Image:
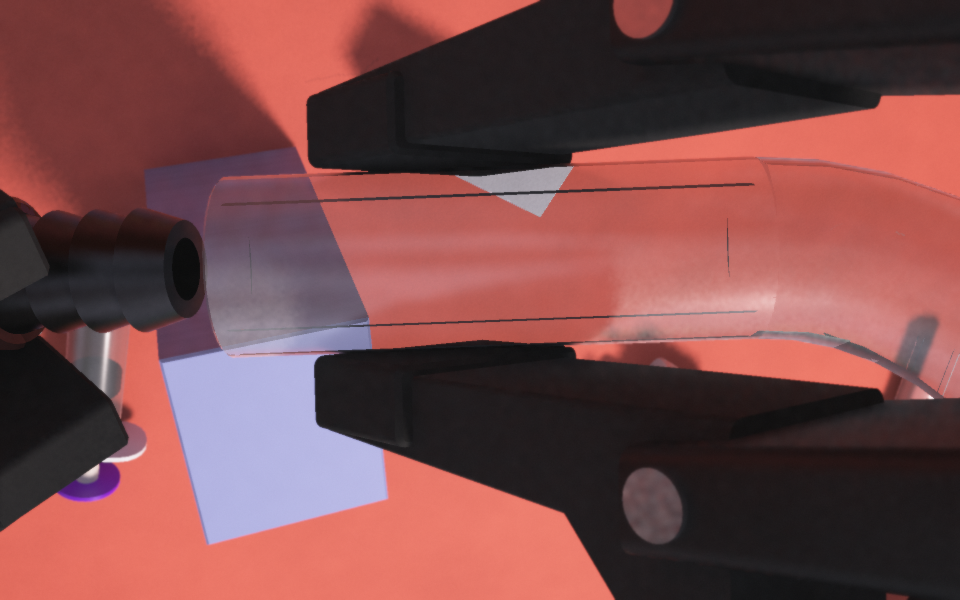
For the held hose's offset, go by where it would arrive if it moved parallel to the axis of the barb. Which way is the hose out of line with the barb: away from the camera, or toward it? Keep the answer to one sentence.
It is out of line away from the camera.

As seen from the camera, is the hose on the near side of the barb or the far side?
far

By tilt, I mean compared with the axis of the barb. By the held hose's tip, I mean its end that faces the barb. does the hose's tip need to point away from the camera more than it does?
yes

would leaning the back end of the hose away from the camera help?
no
